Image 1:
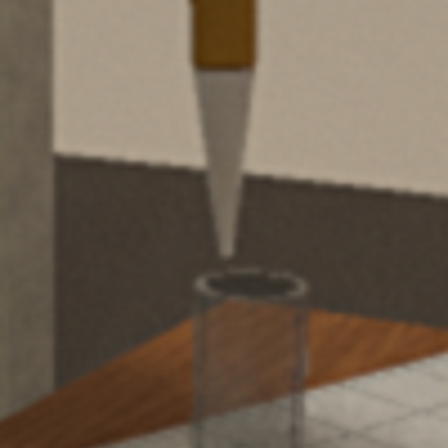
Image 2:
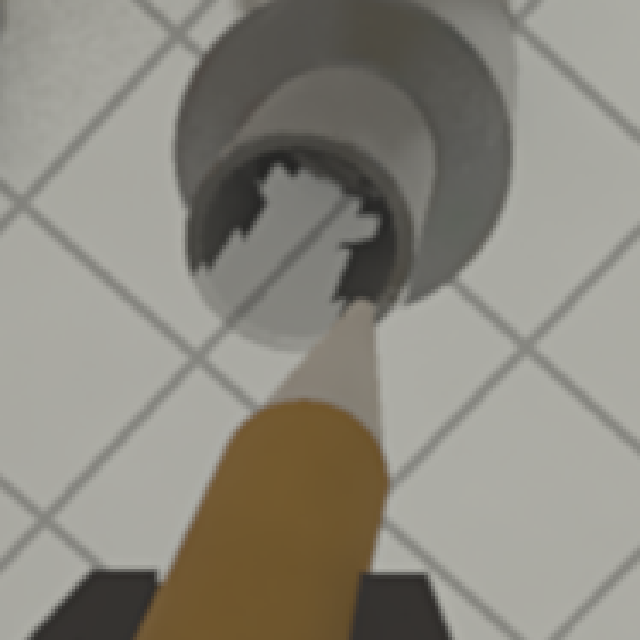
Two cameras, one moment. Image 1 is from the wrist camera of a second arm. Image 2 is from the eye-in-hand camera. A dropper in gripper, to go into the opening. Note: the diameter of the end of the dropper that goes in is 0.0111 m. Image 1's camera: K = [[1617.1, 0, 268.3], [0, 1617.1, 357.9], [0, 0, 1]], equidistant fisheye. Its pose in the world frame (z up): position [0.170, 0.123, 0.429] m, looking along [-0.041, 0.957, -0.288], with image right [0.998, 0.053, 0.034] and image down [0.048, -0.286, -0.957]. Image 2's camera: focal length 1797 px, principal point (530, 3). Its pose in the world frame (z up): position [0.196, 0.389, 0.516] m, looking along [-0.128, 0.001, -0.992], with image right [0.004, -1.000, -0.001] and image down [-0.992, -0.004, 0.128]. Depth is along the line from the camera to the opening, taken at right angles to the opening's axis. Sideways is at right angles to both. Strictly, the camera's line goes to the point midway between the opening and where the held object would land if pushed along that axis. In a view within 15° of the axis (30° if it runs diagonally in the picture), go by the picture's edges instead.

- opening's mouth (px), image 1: (251, 284)
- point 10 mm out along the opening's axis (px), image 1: (253, 231)
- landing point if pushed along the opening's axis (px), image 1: (224, 292)
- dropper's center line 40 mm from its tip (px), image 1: (223, 31)
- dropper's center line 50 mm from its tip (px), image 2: (266, 589)
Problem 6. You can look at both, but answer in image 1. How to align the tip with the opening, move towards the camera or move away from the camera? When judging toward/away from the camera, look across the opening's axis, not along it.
away
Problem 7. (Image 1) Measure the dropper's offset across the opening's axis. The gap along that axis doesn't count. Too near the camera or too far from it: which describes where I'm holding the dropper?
Too near the camera.
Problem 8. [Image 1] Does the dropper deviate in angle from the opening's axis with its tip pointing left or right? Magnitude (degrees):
right, 2°
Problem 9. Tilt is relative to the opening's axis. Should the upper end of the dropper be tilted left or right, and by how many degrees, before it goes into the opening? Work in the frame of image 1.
Right, 2 degrees
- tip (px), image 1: (225, 255)
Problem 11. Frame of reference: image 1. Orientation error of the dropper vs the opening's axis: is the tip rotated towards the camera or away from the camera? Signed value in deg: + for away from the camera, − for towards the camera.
-1
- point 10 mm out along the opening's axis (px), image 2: (283, 272)
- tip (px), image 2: (361, 311)
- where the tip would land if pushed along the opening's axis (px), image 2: (368, 289)
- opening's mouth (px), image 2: (298, 242)
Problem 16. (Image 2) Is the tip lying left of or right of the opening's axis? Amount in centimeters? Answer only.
right, 0.75 cm
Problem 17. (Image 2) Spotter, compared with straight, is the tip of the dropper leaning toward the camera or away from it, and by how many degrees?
Toward the camera, 3°
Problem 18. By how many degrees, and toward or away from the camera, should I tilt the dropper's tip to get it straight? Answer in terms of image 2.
3 degrees, away from the camera.
